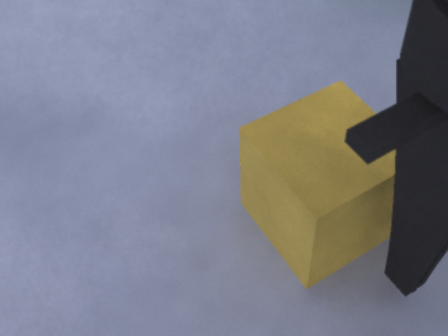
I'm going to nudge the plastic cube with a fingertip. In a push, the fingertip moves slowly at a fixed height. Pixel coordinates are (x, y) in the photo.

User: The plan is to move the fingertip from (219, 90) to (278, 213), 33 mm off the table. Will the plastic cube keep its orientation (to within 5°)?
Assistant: No.
